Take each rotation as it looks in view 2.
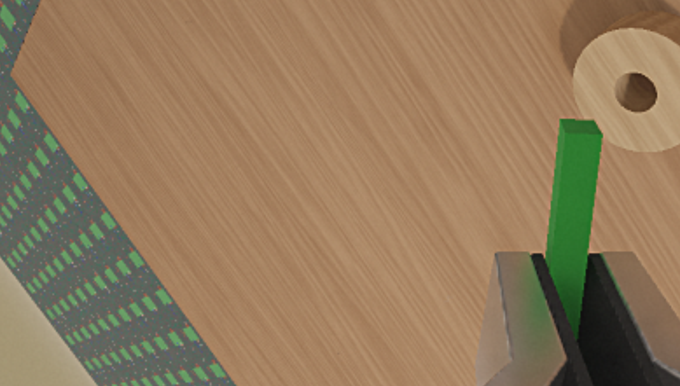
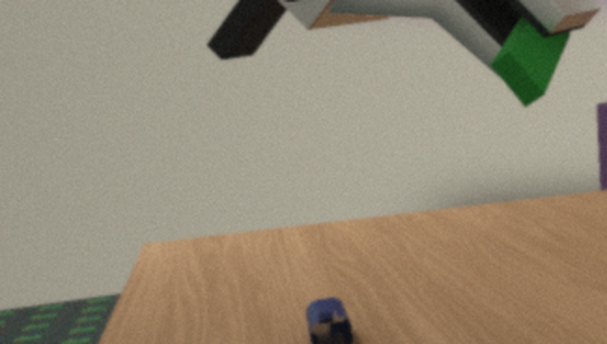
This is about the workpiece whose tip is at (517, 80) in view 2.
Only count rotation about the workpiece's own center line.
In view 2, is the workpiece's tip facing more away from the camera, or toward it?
toward
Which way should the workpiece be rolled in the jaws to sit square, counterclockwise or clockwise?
counterclockwise
